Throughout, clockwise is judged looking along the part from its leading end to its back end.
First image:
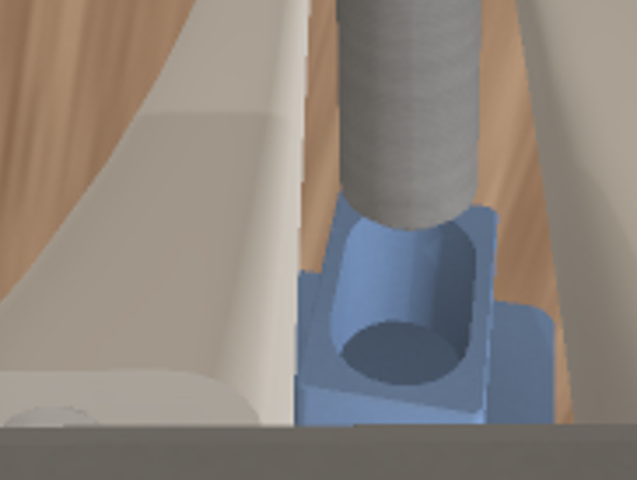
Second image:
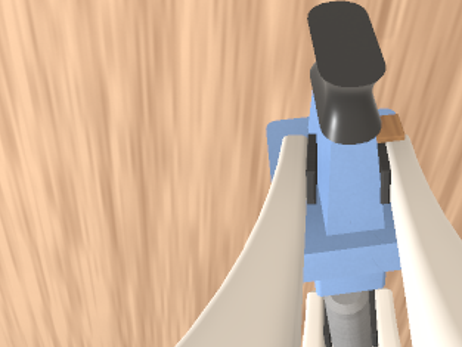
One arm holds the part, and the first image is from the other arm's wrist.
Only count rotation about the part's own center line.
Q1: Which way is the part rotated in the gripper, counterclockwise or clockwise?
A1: clockwise
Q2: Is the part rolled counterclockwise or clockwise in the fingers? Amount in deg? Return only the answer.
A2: 8 degrees clockwise
